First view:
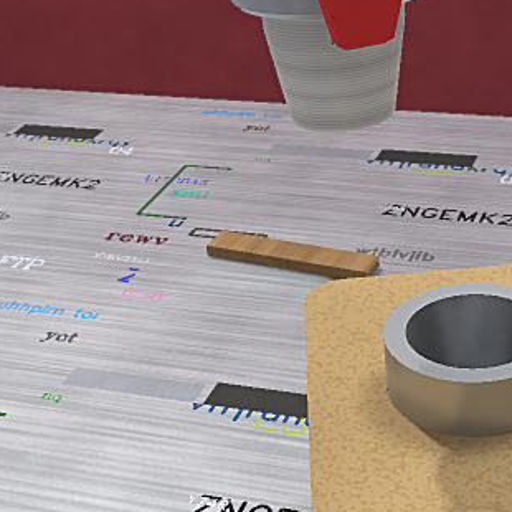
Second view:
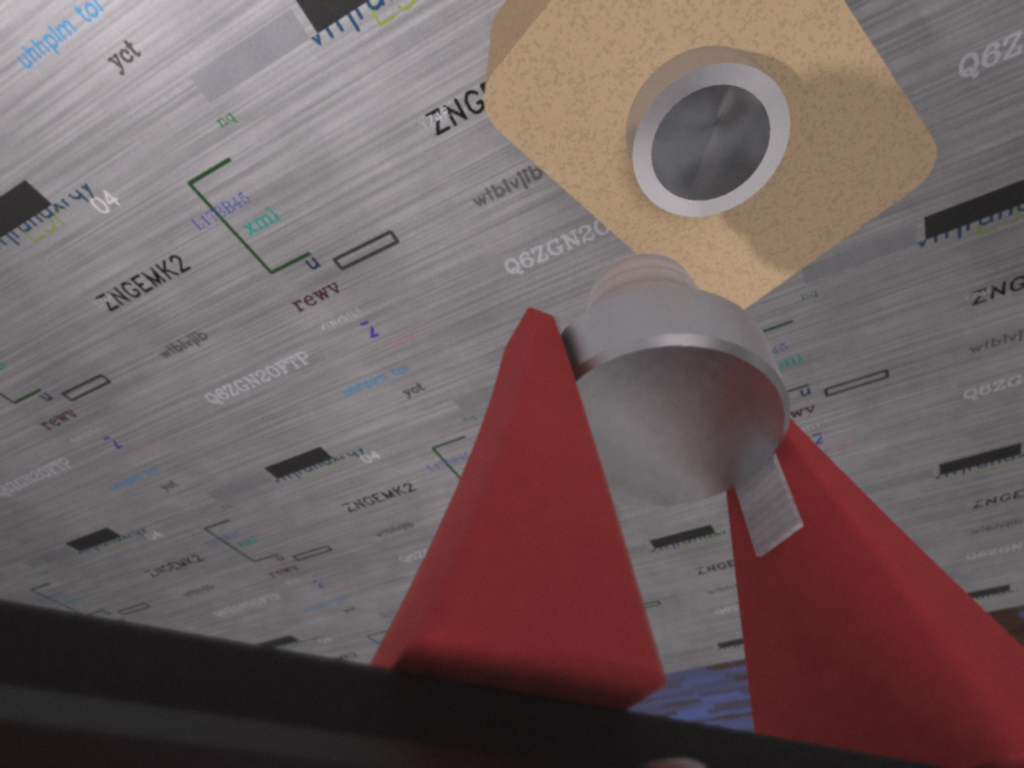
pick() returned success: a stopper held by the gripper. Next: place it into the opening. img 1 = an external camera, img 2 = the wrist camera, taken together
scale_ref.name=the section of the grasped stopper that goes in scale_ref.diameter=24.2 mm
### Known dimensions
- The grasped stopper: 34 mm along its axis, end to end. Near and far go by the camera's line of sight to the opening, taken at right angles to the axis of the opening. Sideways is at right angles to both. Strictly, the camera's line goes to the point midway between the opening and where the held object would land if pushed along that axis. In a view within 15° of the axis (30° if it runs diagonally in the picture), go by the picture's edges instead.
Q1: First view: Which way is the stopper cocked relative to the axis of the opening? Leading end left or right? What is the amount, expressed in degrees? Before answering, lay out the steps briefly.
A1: Leading end at (343, 113)
10 mm back along its center line: (337, 58)
If it were straight, that would be at (339, 59)
The difference has a component of 1.2 px left
At about 5.81 px/mm, that's 1.2 / 5.81 = 0.2 mm
Its tail end leans asin(0.2 / 10) = 1° that way, so its leading end points right
Answer: right, 1°
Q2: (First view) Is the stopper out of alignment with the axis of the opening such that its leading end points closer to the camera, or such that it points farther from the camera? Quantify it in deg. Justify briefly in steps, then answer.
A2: Leading end at (343, 113)
10 mm back along its center line: (337, 58)
If it were straight, that would be at (339, 59)
The difference has a component of 1.1 px farther from the camera
At about 2.02 px/mm, that's 1.1 / 2.02 = 0.5 mm
Its tail end leans asin(0.5 / 10) = 3° that way, so its leading end points closer to the camera
Answer: closer, 3°
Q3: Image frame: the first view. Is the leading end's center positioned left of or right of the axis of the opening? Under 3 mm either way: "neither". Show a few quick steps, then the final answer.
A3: Leading end at (343, 113), opening at (473, 329)
Gap along the axis ≈ 41.7 mm
Pushed straight in, it lands at (359, 317)
Its miss has a component of 113.7 px left
Scale that way ≈ 5.39 px/mm
Offset = 113.7 / 5.39 = 21.1 mm
Answer: left
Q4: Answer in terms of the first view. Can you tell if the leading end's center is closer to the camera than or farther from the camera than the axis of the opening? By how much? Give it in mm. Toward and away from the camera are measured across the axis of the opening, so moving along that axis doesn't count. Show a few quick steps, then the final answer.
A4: The first view: leading end at (343, 113), opening at (473, 329)
The second view: leading end at (641, 297), opening at (709, 146)
Let g be the gap along the axis, d the offset away from the first view's camera, and s the offset to the right in the first view
s ≈ -21.1 mm
In the first view it looks 37.9 mm out along the axis: 0.84 g + 0.54 d + 0.03 s = 37.9
In the second view it looks 15.8 mm out along the axis: 0.46 g - 0.88 d - 0.11 s = 15.8
Solving: g = 41.7 mm, d = 6.5 mm
Answer: farther, 6.5 mm
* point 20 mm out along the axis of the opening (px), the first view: (470, 233)
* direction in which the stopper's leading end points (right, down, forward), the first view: [0.09, 0.93, 0.36]
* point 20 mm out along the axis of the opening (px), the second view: (733, 188)
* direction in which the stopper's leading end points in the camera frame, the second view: [0.05, -0.68, 0.74]
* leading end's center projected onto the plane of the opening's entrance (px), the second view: (614, 190)
